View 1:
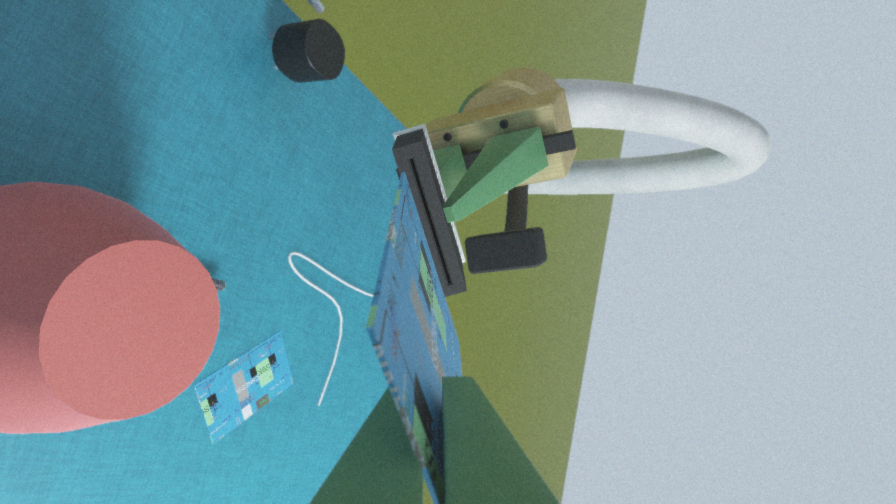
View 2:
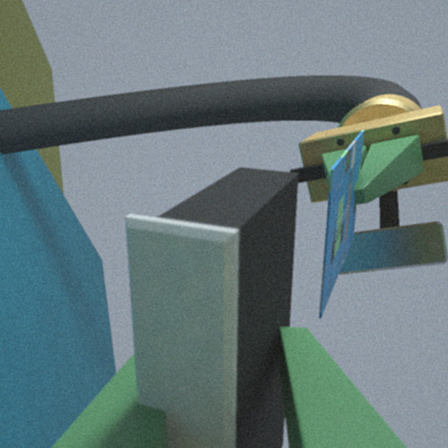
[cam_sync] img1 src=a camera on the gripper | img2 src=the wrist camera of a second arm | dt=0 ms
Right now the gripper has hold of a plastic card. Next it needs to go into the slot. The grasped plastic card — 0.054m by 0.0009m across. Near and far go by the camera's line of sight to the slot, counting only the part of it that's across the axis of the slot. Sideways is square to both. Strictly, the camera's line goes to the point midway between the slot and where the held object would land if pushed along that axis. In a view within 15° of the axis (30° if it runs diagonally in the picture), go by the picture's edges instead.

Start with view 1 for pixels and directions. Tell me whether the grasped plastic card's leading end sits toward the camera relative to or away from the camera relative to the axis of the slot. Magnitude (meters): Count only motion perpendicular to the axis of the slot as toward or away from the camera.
Toward, 0.008 m
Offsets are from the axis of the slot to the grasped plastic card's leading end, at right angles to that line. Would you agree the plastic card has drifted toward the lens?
Yes
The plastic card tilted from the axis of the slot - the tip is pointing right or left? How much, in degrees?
0°
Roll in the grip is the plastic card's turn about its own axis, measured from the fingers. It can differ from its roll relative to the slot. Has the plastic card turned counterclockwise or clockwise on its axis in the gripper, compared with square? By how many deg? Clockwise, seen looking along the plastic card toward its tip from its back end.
Counterclockwise, 16°
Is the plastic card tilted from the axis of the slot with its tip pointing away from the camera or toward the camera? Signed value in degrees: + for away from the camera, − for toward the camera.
0
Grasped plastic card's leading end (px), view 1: (431, 261)
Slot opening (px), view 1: (431, 223)
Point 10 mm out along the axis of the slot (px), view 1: (431, 231)
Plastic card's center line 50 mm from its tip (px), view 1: (433, 355)
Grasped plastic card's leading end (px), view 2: (325, 248)
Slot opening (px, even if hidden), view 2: (263, 317)
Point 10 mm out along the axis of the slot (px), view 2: (276, 296)
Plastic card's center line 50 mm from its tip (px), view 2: (347, 205)
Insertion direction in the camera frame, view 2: [-0.34, 0.30, -0.89]
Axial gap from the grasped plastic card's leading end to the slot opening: 0.062 m
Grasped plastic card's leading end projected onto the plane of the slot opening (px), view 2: (271, 350)
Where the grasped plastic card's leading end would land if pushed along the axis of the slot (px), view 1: (430, 204)
